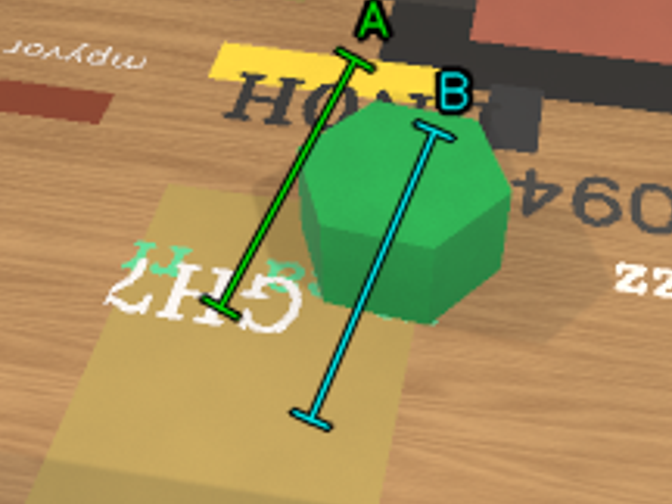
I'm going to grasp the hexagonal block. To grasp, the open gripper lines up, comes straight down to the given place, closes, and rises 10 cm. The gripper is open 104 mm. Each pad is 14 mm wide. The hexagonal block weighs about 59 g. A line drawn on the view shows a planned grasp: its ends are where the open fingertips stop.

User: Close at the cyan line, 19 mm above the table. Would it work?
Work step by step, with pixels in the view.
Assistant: Open fingertips: [310, 419] and [434, 131]
Way in: clear.
The fingers overlap it by 11 mm from their tips.
Width at the pads: 49 mm
Once gripped, the pads press on it head-on.
Weight: about 59 g
Center of mass: [401, 210], 1 mm horizontally from the middle of where it's gripped
The pads can hold that.
Answer: Yes.
